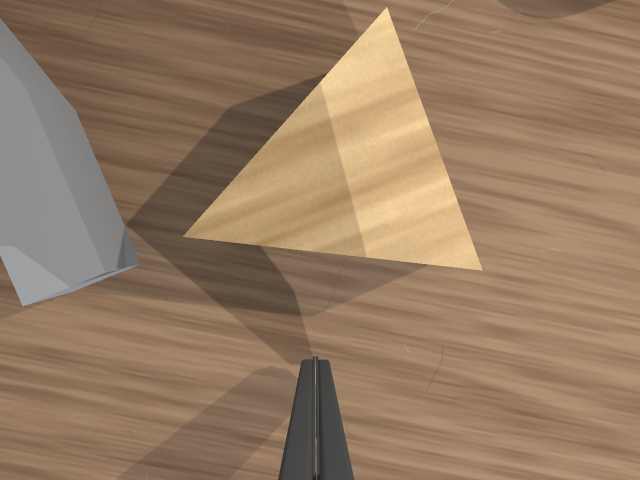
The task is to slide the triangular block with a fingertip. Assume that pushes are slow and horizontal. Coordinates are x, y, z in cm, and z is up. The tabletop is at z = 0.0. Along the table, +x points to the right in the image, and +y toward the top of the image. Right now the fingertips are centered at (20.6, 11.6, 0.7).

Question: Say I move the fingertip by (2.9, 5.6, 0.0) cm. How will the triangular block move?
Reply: It slides, and turns counterclockwise by about 35° (seen from above).

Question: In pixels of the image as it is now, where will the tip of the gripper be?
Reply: (408, 194)
